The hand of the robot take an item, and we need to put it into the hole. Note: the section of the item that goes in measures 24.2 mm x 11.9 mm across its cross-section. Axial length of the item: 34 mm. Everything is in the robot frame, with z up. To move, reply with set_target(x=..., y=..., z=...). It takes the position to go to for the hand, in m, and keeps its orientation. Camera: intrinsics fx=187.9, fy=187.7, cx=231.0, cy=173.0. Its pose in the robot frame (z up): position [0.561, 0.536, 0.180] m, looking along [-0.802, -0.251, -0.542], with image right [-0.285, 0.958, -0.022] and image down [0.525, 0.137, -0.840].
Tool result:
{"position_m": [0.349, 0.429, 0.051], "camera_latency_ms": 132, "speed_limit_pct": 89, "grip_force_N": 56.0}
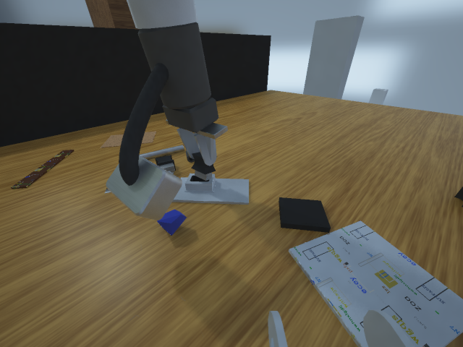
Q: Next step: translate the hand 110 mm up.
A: set_target(x=0.349, y=0.429, z=0.161)
